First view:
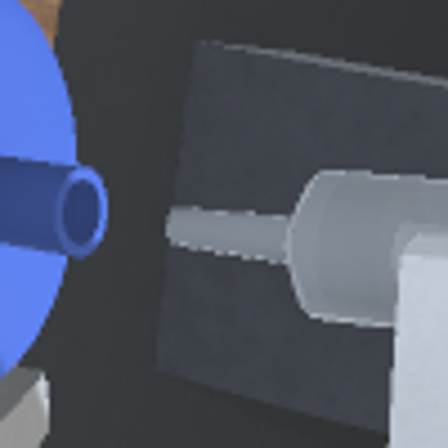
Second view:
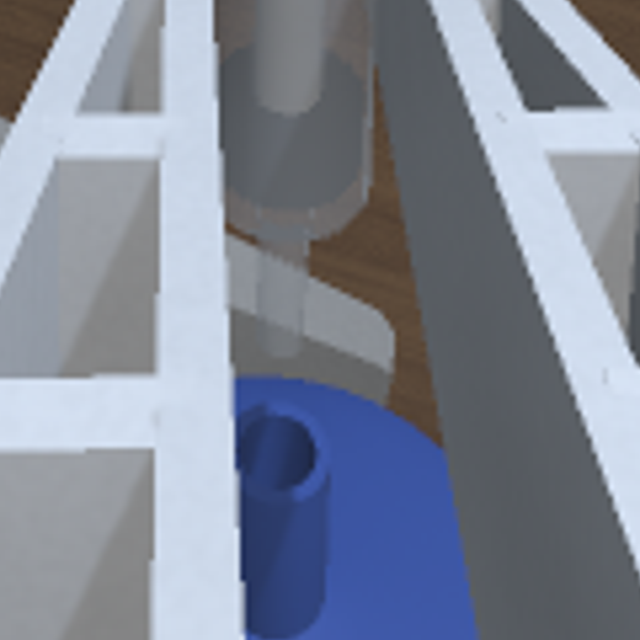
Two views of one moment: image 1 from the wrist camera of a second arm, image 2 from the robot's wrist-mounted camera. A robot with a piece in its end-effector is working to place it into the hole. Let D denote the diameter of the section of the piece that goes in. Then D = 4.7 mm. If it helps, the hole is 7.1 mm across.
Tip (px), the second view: [280, 339]
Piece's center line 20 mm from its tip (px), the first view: [353, 247]
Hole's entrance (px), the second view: [277, 451]
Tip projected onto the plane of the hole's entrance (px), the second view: [277, 451]
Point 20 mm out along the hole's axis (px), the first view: [244, 234]
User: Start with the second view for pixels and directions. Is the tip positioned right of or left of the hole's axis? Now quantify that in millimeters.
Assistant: 0.0 mm
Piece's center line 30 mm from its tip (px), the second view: [288, 38]
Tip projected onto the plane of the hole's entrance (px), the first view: [82, 212]
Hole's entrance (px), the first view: [82, 212]
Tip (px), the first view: [176, 225]
